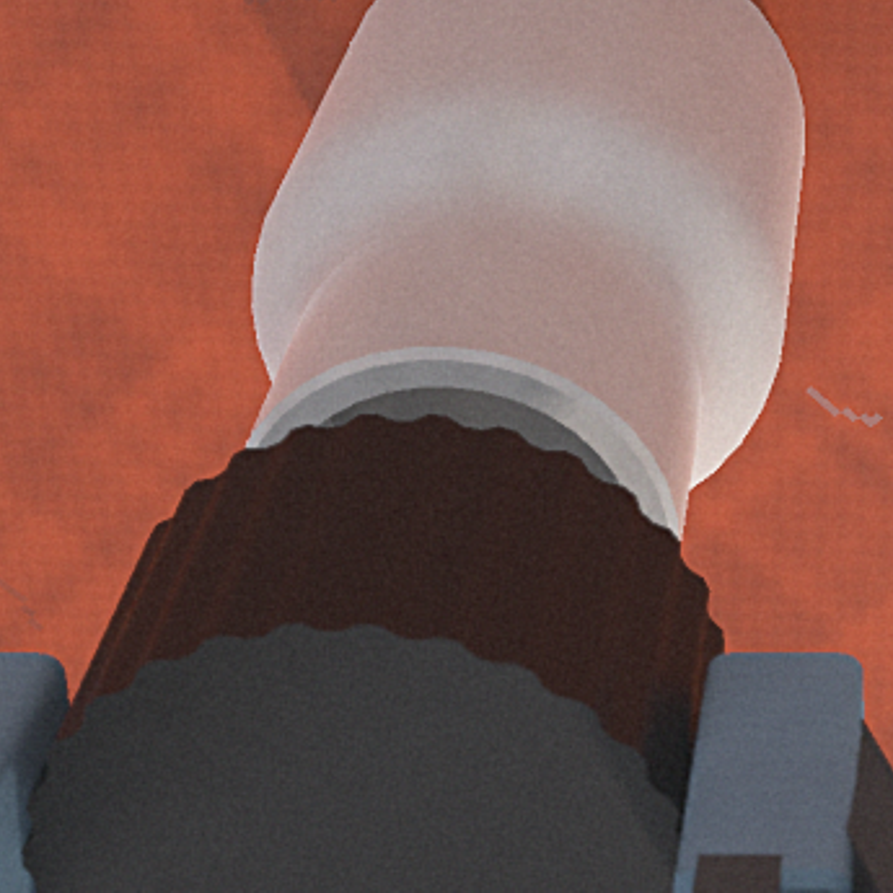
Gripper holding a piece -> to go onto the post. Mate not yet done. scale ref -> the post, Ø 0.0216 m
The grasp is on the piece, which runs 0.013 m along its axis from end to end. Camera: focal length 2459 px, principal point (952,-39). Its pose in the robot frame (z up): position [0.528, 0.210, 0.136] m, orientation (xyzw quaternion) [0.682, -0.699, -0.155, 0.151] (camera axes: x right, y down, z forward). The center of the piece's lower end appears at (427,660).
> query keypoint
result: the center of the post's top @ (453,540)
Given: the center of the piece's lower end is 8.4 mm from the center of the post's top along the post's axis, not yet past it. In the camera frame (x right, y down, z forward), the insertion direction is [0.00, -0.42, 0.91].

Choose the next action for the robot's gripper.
It's lined up and straight, so slide it straight on.

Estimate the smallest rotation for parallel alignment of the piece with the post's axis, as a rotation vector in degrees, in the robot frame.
[0, 0, 0]

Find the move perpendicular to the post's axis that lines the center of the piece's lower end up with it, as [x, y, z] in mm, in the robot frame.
[0.0, 0.4, 0.0]

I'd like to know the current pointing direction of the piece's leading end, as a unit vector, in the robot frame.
[0.00, 0.00, -1.00]

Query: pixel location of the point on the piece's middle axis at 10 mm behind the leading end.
(380,826)

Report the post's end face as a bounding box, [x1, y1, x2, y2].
[236, 361, 668, 707]

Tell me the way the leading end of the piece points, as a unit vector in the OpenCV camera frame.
[0.00, -0.42, 0.91]

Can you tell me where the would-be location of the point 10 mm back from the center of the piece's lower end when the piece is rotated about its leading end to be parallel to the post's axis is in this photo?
(380,826)

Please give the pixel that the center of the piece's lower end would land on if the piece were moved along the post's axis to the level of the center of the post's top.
(461,541)

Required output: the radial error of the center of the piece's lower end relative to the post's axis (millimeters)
0.4 mm
